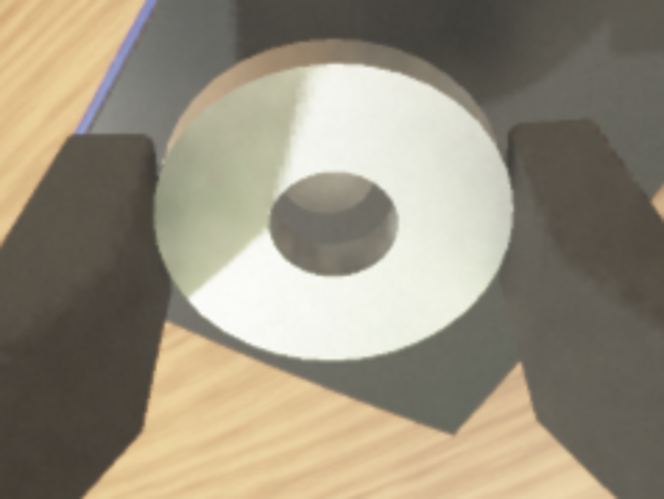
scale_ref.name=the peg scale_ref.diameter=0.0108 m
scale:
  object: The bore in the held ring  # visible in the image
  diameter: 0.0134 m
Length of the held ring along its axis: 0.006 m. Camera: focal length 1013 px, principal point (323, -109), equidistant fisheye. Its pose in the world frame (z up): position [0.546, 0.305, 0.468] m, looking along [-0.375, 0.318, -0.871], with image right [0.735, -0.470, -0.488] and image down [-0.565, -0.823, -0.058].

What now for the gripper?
It's lined up and straight, so push it straight on.

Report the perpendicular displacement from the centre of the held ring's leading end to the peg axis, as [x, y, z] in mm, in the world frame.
[-0.4, 0.3, 0.3]

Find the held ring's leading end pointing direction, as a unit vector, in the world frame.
[-0.22, 0.52, -0.82]

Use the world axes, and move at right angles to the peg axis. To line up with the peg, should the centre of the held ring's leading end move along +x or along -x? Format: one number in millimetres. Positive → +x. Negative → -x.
-0.4

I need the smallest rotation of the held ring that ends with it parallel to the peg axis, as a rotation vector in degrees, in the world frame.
[0, 0, 0]
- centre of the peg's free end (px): (326, 173)
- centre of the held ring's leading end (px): (332, 194)
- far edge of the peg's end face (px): (327, 213)
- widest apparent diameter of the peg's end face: 96 px
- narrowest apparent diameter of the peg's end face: 81 px
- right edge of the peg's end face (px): (375, 172)
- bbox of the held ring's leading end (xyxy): [162, 39, 502, 323]
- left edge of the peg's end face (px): (278, 174)
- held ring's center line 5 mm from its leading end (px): (333, 219)
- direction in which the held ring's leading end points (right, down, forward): [-0.01, -0.26, 0.97]
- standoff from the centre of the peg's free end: 4.4 mm
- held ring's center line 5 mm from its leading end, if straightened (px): (333, 219)
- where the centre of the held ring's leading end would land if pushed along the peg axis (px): (332, 173)
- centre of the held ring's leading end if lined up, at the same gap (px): (327, 193)
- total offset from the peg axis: 0.6 mm
